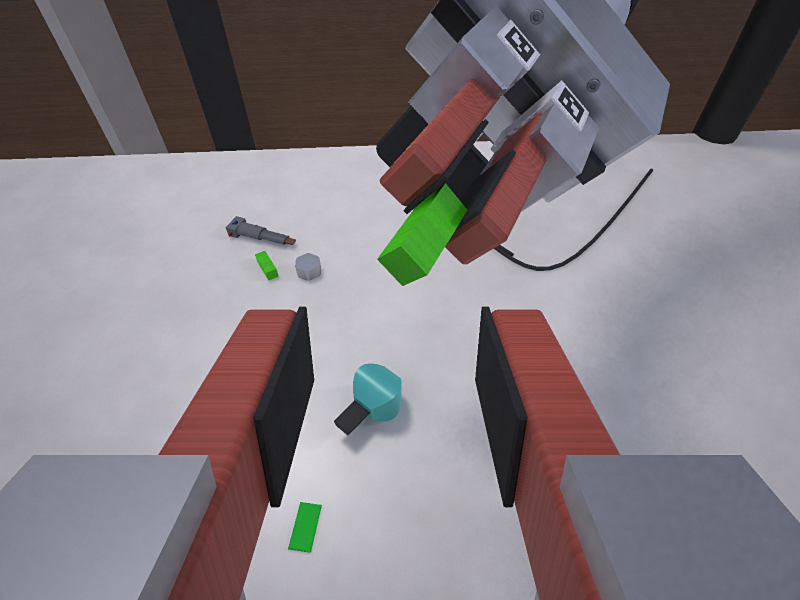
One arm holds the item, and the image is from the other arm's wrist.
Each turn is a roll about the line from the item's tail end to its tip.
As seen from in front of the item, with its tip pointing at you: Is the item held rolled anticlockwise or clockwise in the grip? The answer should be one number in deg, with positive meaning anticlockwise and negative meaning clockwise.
-6

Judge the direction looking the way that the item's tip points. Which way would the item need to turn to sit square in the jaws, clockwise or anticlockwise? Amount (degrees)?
6 deg clockwise
